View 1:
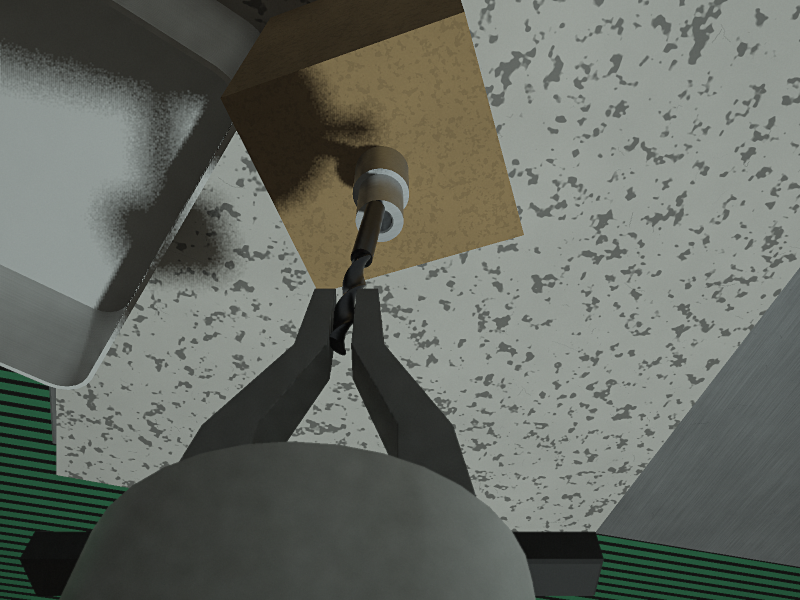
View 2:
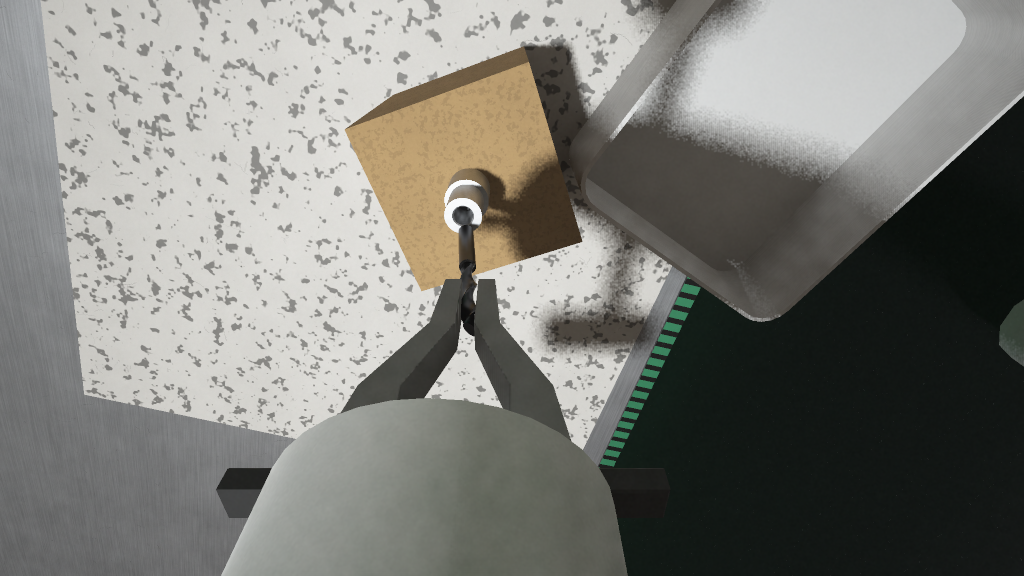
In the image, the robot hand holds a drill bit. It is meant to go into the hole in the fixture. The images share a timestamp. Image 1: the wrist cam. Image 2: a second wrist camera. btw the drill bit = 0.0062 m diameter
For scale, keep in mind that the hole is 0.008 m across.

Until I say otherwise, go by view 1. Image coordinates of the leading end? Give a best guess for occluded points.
[375, 208]

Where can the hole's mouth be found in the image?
[379, 221]

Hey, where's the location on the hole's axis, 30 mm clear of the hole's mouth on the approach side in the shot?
[376, 273]

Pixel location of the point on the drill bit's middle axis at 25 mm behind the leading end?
[364, 247]

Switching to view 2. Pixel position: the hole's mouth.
[463, 216]

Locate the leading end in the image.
[465, 231]

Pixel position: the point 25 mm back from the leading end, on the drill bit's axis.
[467, 258]

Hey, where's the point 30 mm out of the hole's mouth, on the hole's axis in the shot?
[456, 245]

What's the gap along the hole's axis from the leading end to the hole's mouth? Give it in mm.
2.0 mm

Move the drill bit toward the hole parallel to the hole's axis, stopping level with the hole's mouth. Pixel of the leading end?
[466, 229]

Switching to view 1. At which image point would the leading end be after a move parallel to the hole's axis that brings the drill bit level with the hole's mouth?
[375, 205]

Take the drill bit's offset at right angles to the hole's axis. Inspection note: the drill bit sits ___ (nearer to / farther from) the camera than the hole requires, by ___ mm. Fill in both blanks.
Nearer to, 5.8 mm

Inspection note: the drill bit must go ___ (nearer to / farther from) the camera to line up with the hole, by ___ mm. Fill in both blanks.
Farther from, 5.8 mm

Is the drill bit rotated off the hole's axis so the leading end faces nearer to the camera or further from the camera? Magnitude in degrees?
2 degrees further

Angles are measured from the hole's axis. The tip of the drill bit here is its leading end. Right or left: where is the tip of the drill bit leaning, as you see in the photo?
right

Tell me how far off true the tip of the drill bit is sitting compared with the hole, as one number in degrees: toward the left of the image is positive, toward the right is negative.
-6°

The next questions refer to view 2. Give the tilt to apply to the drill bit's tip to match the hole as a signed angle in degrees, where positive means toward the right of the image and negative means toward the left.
+6°

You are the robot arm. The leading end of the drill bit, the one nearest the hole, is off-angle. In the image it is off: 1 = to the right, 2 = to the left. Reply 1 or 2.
2
